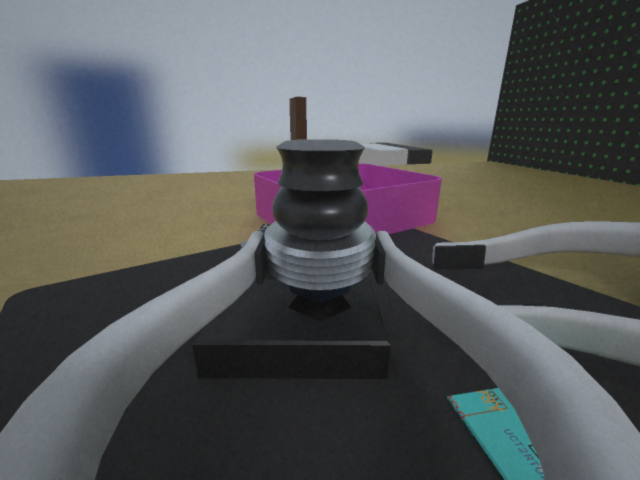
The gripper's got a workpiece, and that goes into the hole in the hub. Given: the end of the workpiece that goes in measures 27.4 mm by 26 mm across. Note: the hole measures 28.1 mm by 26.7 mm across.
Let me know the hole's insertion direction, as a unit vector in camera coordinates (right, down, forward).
[0.00, 0.93, 0.36]
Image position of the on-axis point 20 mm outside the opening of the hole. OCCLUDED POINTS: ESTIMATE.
(319, 261)
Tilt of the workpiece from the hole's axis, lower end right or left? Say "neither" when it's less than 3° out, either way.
neither
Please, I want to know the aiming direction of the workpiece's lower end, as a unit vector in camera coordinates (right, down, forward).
[0.00, 0.93, 0.36]
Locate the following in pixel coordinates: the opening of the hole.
(319, 302)
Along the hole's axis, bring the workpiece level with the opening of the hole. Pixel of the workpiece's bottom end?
(319, 294)
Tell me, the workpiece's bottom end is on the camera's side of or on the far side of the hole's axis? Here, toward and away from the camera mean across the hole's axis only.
Far side
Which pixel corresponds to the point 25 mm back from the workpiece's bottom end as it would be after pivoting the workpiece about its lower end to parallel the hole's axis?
(319, 236)
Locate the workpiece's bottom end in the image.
(319, 287)
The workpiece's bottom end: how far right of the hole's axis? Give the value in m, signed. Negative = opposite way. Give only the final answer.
0.000
